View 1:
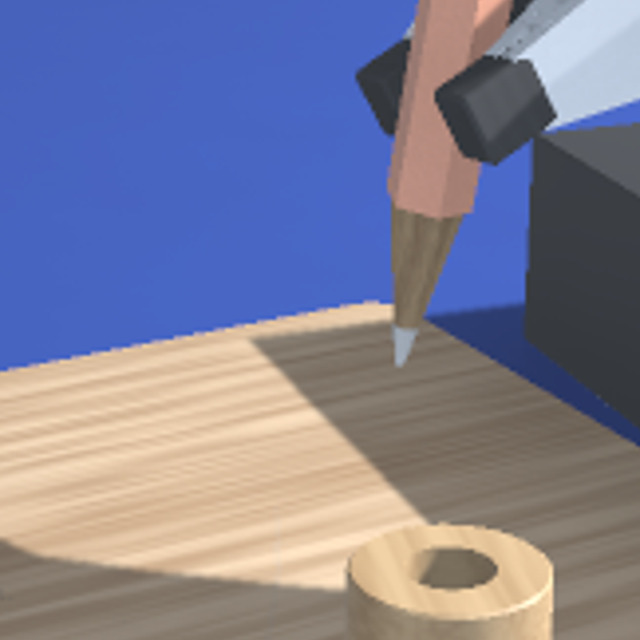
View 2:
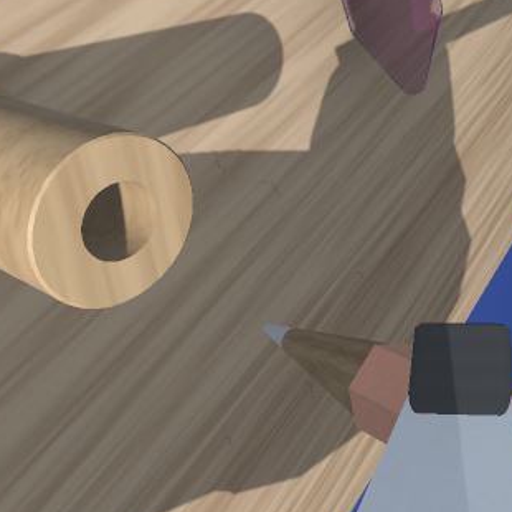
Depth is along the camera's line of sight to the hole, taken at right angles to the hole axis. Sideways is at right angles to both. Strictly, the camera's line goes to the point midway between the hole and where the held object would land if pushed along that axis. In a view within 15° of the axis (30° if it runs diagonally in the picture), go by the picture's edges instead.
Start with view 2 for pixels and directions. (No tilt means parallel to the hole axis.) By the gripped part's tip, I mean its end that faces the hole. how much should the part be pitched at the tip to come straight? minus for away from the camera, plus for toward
+9°
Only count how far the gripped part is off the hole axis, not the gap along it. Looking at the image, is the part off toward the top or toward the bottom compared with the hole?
It's off toward the bottom of the image.
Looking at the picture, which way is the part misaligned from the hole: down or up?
Down
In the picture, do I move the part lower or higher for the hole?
Move it higher in the picture.
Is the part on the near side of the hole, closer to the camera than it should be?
No
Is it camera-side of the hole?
No.
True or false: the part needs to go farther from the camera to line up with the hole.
False
